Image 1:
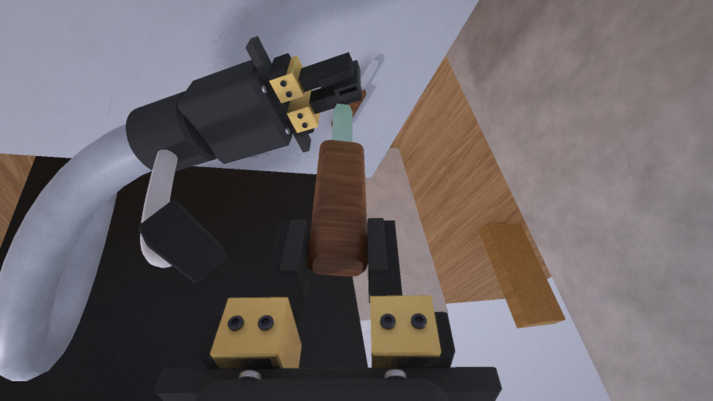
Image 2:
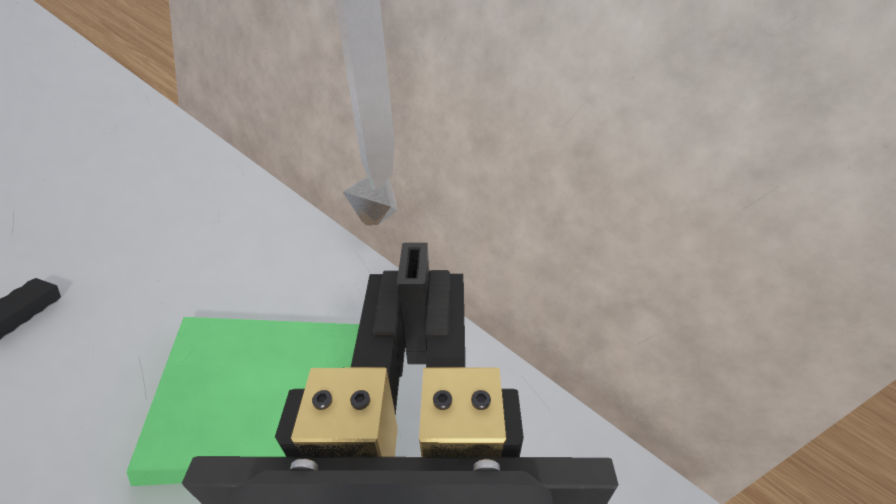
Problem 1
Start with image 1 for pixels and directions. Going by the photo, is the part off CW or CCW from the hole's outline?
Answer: It's off 26° CW.
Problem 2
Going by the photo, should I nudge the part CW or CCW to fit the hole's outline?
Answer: Nudge it 26° CCW.
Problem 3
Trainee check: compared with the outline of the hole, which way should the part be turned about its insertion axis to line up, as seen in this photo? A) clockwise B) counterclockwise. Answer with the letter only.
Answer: B
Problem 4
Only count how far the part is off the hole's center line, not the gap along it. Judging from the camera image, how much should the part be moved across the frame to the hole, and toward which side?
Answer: 3 mm toward the right
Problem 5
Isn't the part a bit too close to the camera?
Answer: Yes
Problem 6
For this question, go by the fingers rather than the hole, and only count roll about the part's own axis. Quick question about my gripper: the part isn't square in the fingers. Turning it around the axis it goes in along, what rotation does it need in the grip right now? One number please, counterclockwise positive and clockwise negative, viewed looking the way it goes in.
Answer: 10°
